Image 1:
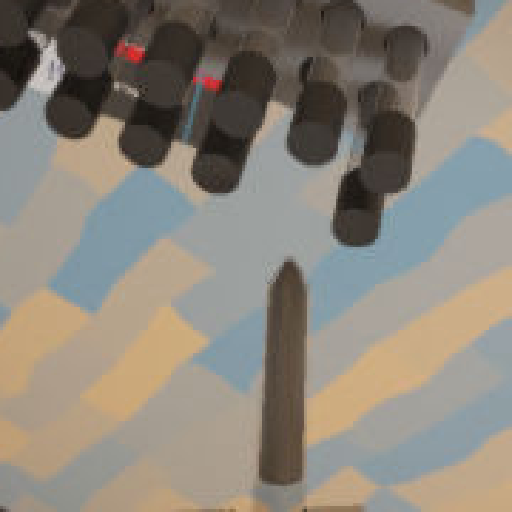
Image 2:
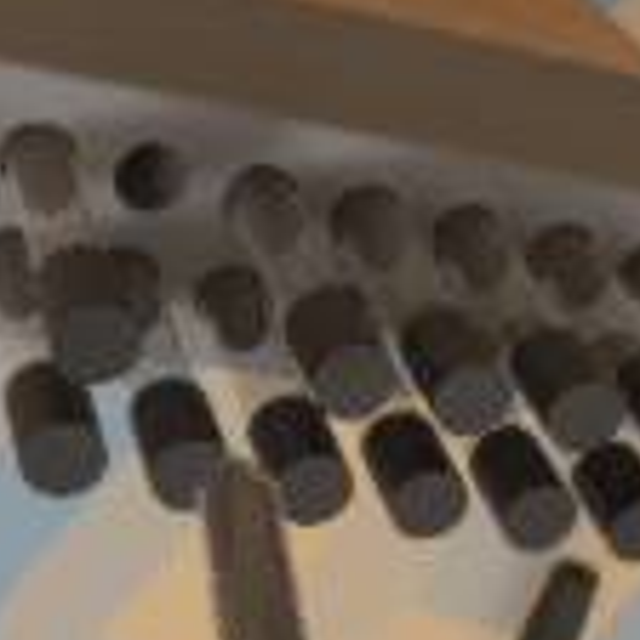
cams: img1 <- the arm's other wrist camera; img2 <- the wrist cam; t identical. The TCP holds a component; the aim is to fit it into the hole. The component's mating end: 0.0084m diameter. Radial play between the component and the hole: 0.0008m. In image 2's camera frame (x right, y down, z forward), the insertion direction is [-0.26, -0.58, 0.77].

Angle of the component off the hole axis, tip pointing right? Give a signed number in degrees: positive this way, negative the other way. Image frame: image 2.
6
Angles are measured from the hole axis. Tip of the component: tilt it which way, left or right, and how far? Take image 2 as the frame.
6° to the left
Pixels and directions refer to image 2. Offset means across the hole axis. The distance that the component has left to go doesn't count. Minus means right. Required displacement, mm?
-3.6 mm
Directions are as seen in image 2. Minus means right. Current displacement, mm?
3.6 mm
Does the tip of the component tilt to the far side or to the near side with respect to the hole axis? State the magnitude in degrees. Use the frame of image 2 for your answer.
Far side, 7 degrees
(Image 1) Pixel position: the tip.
(289, 260)
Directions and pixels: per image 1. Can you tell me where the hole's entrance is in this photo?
(319, 75)
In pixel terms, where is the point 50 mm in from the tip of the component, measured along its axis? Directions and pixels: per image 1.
(279, 489)
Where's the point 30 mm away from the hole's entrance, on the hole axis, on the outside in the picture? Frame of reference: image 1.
(299, 151)
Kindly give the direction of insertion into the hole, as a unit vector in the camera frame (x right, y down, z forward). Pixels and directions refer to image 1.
[0.16, -0.75, 0.64]
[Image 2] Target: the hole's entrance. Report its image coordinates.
(151, 178)
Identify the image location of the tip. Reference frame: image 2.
(232, 461)
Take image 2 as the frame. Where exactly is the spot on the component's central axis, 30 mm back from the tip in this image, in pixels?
(259, 624)
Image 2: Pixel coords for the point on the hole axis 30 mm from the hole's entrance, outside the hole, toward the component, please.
(197, 289)
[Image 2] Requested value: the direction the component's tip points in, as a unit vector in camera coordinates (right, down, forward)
[-0.13, -0.52, 0.84]
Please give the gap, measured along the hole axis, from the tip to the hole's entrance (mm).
65.3 mm
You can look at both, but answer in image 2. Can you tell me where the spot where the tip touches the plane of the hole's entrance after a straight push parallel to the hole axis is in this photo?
(124, 185)
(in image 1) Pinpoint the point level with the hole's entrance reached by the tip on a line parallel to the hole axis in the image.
(334, 74)
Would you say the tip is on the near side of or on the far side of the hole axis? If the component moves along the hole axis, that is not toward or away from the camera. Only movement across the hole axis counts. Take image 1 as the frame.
Near side
